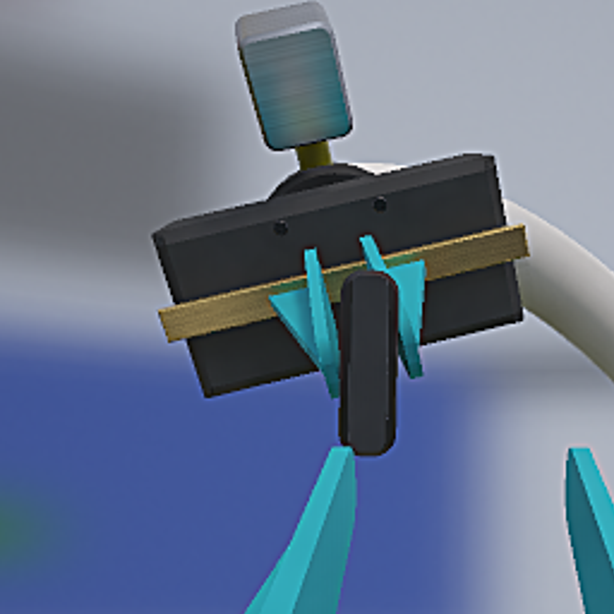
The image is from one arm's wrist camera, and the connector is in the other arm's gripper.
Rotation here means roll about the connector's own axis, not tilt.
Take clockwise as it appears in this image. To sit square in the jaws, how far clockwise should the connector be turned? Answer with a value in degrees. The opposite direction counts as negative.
-16
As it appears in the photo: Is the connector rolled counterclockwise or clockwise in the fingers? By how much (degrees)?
clockwise, 16 degrees
